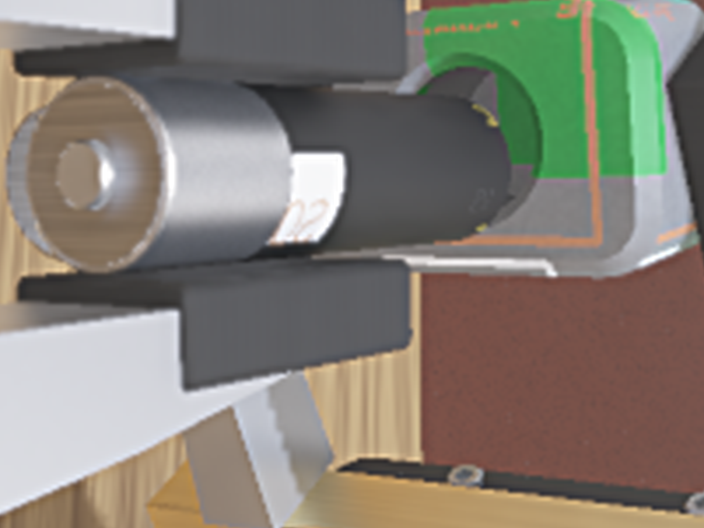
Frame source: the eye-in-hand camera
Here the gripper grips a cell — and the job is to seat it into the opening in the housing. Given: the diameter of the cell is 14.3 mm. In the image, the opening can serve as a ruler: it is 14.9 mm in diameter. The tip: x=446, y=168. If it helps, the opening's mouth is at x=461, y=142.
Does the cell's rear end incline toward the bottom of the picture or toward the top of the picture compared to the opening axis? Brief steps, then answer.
Tip at x=446, y=168
50 mm back along its center line: x=93, y=174
If it were straight, that would be at x=102, y=241
The difference has a component of 67.3 px toward the top of the picture
At about 14.16 px/mm, that's 67.3 / 14.16 = 4.8 mm
Its rear end leans asin(4.8 / 50) = 6° that way, so its tip points toward the bottom of the picture
Final answer: Up
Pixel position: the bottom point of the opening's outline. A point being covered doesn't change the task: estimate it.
x=476, y=215
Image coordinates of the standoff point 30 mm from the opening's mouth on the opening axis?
x=287, y=174
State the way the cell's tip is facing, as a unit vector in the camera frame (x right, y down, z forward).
[0.60, 0.00, 0.80]
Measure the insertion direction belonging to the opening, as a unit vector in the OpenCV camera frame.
[0.59, -0.10, 0.81]
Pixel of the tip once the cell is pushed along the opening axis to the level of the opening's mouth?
x=461, y=165
